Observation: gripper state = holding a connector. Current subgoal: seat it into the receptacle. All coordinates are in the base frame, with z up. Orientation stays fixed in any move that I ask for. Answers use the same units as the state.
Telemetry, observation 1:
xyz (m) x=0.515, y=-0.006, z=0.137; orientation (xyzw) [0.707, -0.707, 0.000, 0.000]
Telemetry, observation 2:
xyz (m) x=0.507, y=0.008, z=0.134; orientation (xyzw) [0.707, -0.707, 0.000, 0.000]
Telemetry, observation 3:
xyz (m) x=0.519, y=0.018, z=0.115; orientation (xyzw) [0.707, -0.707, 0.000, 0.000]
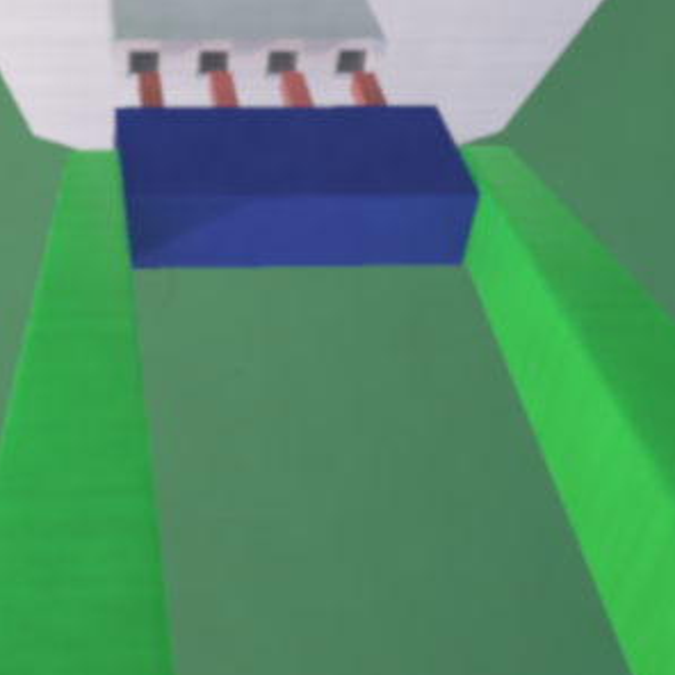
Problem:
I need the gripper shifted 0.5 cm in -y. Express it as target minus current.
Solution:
x=0.000, y=-0.005, z=0.000
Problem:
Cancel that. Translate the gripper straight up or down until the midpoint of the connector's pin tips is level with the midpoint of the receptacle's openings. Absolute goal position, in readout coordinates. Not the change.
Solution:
x=0.519, y=0.018, z=0.111
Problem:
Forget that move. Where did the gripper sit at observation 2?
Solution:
x=0.507, y=0.008, z=0.134
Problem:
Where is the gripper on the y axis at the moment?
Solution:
0.018 m
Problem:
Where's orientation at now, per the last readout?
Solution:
[0.707, -0.707, 0.000, 0.000]
